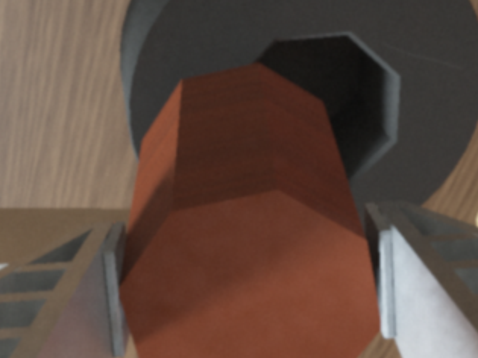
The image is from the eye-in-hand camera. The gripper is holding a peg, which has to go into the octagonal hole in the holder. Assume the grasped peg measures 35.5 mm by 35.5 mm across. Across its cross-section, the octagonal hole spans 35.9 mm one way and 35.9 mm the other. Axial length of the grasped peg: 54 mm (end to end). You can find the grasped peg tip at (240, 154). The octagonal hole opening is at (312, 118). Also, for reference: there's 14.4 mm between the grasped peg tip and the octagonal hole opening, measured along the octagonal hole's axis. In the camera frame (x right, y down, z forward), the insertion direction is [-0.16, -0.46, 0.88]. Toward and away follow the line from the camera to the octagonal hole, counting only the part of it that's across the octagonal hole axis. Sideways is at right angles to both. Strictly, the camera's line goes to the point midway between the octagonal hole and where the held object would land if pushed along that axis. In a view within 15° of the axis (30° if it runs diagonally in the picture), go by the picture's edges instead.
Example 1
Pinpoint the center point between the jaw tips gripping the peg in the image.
(247, 260)
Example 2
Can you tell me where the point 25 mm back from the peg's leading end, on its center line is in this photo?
(244, 215)
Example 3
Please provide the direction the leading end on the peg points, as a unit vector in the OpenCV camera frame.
[-0.02, -0.40, 0.92]
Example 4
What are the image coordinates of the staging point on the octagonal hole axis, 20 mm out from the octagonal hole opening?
(336, 163)
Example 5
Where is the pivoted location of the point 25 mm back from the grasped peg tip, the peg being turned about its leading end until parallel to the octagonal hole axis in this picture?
(264, 222)
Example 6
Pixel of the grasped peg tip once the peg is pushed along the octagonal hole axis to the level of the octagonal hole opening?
(228, 122)
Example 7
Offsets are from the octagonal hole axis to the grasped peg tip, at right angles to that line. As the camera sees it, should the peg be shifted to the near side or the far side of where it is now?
the far side
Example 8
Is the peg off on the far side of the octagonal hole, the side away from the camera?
No
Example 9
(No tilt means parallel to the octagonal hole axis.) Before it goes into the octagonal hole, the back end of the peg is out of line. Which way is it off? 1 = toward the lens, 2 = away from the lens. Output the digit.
1
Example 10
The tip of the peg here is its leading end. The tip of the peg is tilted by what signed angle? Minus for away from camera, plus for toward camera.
-7°
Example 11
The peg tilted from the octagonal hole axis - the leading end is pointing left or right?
right
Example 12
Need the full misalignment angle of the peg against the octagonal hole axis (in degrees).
9°
